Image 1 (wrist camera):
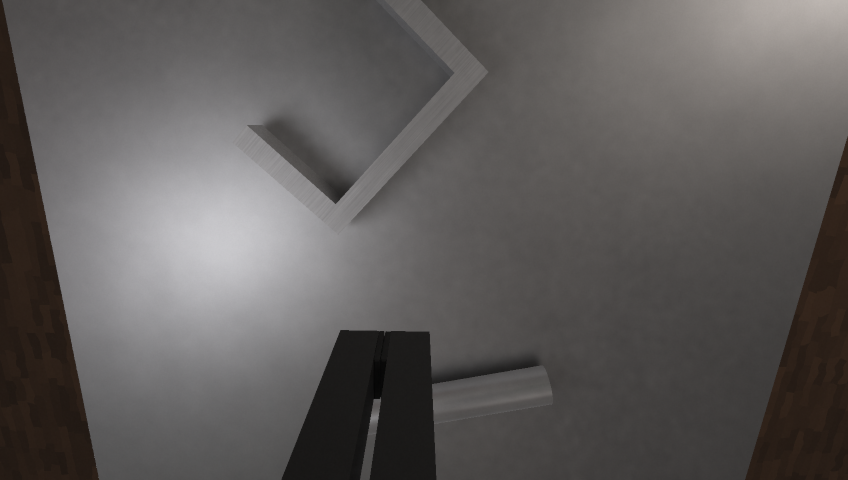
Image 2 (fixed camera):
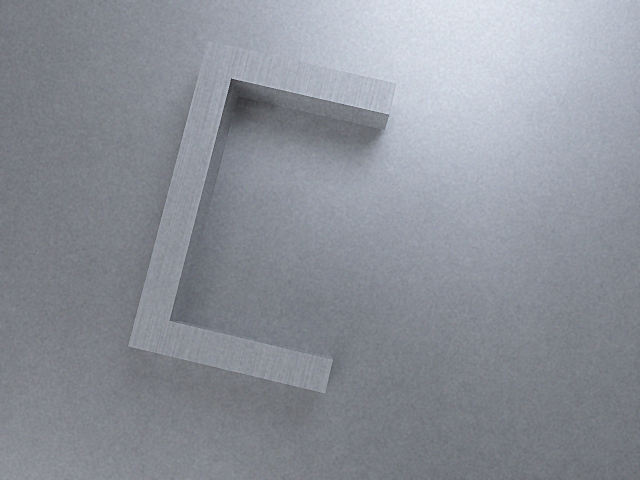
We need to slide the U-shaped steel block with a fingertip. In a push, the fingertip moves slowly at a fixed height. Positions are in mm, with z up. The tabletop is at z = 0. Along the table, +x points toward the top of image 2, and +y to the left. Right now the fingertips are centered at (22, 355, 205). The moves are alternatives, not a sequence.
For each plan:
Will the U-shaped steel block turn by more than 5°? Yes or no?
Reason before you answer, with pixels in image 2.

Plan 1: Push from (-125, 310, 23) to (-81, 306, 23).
Center of mass: (237, 209)
Path: (215, 401) to (224, 309)
Looking along the push, its line passes 1 mm left of the center of mass.
That leaves almost no lever to turn it.
Answer: No

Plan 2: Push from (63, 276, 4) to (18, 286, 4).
Center of mass: (237, 209)
Path: (289, 39) to (268, 122)
Looking along the push, its line passes 4 mm left of the center of mass.
That leaves almost no lever to turn it.
Answer: No

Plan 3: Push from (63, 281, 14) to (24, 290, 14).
Center of mass: (237, 209)
Path: (278, 32) to (260, 105)
Looking along the push, its line passes 1 mm right of the center of mass.
That leaves almost no lever to turn it.
Answer: No
